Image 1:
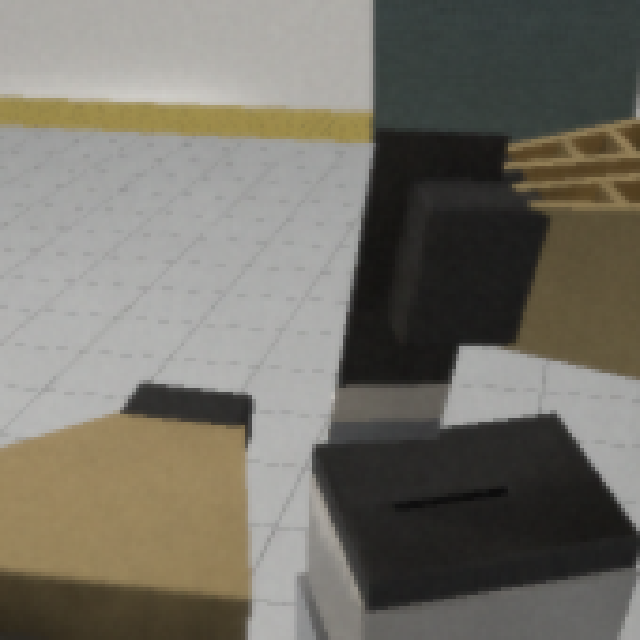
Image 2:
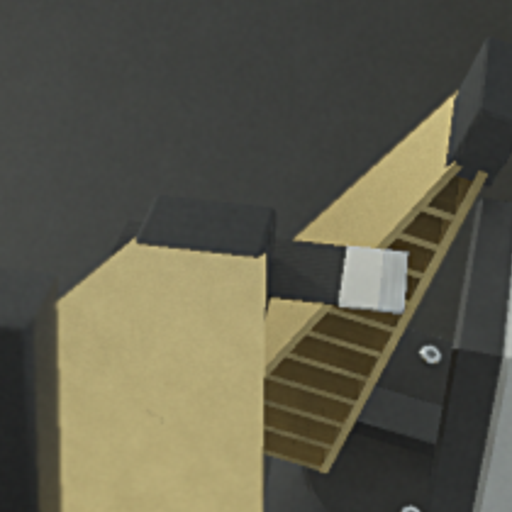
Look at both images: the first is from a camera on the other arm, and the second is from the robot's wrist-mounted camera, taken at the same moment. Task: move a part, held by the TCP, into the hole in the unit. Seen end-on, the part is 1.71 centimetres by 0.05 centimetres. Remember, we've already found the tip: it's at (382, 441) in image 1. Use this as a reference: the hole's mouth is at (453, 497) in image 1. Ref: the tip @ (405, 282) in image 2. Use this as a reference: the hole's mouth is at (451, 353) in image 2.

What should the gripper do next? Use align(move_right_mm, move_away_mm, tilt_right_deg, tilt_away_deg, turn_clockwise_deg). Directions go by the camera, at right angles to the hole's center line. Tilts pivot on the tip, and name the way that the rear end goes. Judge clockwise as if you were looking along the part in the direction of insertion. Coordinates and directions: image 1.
align(11.4, -0.4, -5, -1, -1)
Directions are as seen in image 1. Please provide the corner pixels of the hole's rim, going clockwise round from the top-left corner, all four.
(393, 502), (507, 485), (511, 492), (397, 509)
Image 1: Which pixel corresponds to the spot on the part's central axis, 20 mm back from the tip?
(406, 323)
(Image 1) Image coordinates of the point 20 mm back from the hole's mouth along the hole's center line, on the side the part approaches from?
(468, 388)
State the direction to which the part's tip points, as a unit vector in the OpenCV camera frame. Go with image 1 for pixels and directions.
[-0.13, 0.74, 0.65]
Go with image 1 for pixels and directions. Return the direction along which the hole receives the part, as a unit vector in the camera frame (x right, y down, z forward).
[-0.04, 0.74, 0.67]
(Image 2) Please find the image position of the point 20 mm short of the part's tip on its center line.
(280, 267)
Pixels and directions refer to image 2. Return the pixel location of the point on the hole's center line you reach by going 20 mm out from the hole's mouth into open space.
(322, 329)
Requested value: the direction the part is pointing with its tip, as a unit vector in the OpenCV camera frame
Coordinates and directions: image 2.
[0.99, 0.12, 0.00]
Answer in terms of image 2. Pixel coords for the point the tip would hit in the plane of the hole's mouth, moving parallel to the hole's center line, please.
(462, 292)
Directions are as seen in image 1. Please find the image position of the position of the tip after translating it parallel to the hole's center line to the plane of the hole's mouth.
(379, 487)
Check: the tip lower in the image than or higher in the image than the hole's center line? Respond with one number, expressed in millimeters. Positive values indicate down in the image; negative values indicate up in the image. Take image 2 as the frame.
-9.5
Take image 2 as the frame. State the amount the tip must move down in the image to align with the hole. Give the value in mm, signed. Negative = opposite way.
+9.5
